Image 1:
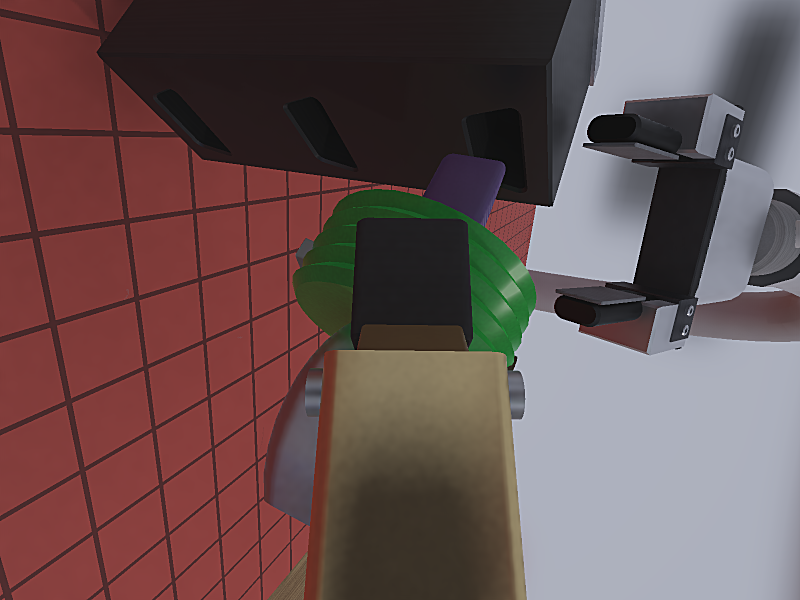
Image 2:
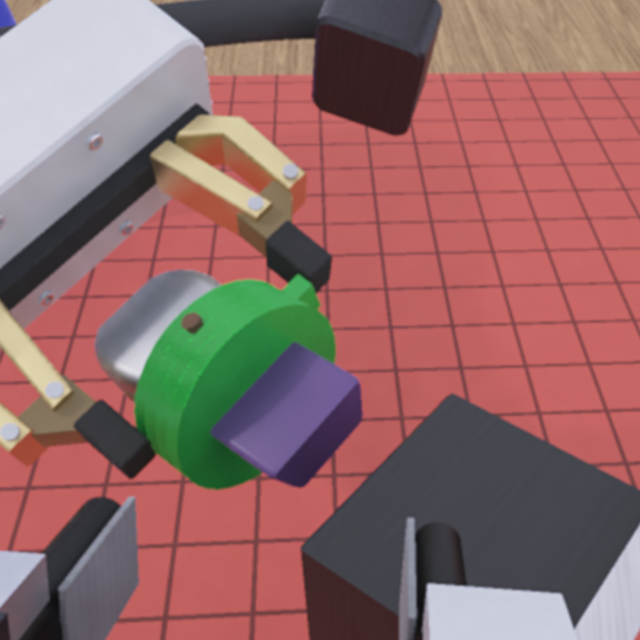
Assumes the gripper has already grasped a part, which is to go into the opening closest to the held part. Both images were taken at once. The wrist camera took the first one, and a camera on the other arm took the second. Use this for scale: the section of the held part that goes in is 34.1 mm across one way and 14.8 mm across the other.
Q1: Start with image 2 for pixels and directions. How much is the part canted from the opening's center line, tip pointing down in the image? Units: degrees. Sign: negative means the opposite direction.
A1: 3
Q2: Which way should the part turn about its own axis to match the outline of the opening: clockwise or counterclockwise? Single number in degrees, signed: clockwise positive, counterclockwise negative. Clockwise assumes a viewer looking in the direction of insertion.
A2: -18
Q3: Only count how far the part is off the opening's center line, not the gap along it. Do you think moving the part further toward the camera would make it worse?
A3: No
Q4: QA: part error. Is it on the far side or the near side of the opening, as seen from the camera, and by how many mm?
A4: Far side, 5.9 mm
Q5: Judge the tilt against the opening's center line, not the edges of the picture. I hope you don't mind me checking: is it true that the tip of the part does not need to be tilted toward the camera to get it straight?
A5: Yes
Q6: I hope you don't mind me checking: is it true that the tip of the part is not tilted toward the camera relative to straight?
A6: No
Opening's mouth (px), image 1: [495, 153]
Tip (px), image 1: [466, 194]
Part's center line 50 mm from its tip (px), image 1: [380, 367]
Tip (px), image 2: [325, 441]
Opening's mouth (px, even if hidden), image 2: [368, 515]
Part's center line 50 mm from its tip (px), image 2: [202, 360]
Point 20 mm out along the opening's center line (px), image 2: [304, 474]
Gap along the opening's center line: 22.7 mm
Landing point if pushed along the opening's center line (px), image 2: [397, 483]
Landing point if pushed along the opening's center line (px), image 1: [491, 124]
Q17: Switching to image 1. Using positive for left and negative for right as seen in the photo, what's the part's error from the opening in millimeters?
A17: +3.7 mm
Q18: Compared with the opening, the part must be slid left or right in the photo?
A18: Right
